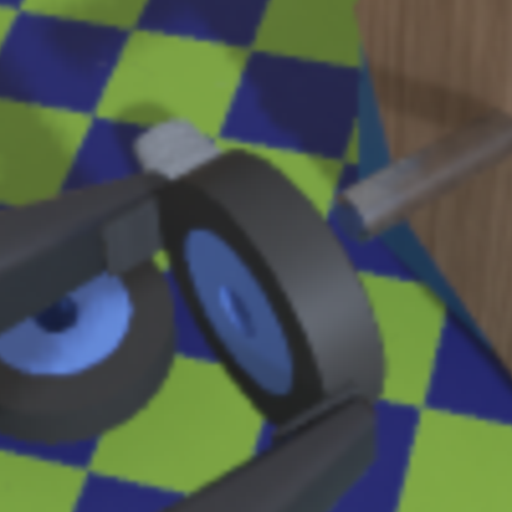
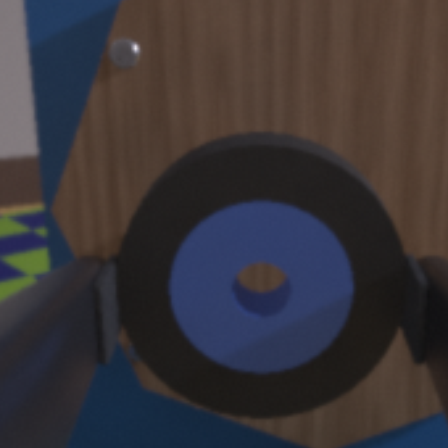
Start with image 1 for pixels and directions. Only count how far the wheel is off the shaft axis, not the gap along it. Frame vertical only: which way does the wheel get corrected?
Toward the top
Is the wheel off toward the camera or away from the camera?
toward the camera
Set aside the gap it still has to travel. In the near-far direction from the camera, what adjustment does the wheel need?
Move it farther from the camera.
